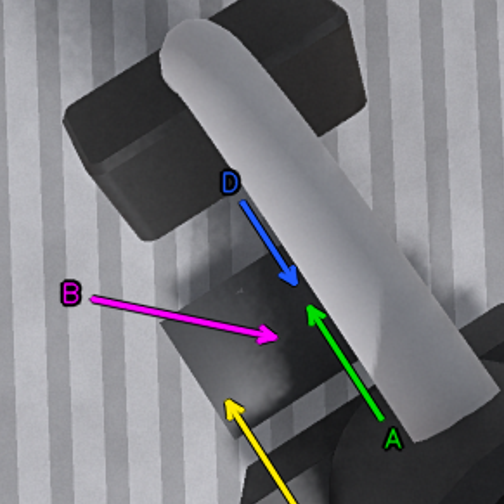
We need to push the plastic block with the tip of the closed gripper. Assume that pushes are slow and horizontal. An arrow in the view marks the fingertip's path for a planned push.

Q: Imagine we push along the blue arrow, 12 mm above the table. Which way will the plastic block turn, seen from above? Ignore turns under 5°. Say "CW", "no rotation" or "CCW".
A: CW
